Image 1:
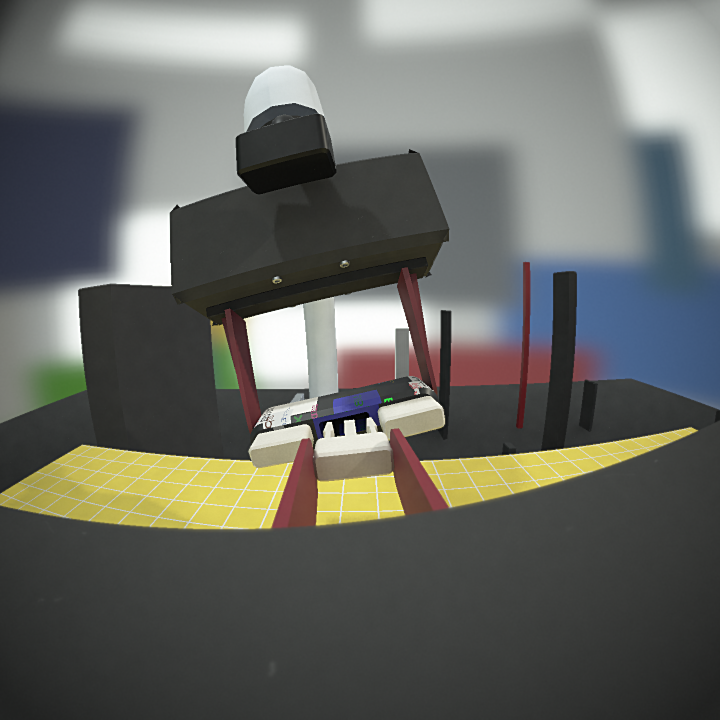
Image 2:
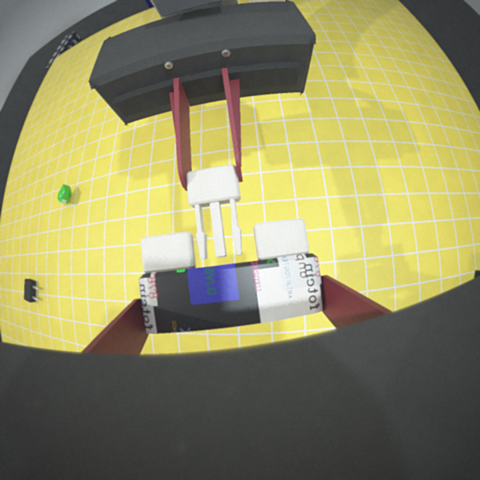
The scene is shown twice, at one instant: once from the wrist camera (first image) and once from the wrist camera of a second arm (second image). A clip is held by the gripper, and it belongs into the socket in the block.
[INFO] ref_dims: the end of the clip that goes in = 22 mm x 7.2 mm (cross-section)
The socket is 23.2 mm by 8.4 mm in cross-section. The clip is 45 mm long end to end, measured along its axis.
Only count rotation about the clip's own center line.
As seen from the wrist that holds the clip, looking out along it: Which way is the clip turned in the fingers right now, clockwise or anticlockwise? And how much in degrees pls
0°
